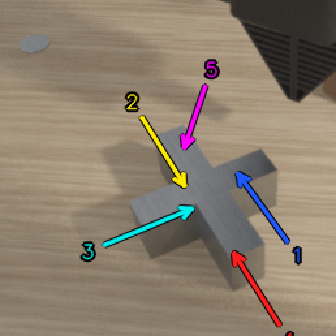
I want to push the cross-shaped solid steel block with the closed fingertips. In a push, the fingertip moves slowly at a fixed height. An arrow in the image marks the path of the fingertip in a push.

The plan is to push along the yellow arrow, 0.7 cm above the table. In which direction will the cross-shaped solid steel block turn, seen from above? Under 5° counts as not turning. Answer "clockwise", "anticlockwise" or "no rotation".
no rotation
